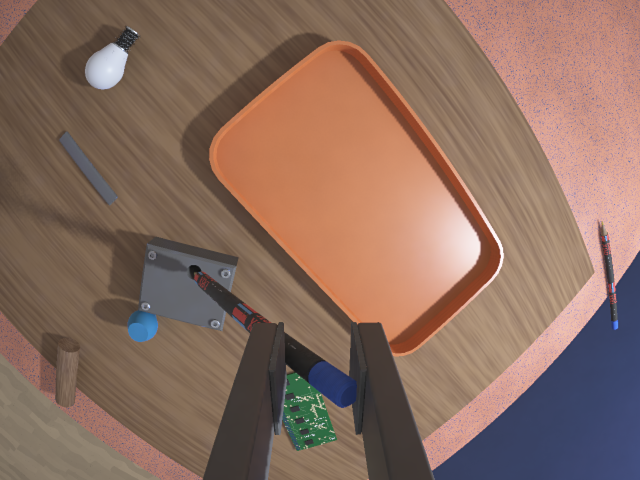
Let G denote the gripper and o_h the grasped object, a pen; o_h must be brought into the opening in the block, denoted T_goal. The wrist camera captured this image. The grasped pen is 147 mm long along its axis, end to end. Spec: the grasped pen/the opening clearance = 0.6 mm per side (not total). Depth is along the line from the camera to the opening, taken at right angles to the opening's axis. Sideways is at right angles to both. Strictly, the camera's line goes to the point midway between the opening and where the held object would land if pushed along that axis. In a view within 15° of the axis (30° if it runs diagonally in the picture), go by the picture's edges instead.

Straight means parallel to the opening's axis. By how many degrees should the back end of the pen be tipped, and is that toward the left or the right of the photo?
20°, toward the left.
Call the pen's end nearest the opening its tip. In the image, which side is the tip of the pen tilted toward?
Left
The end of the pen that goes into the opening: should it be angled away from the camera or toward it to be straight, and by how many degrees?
Toward the camera, 18°
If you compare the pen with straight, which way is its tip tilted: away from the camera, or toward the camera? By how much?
Away from the camera, 18 degrees
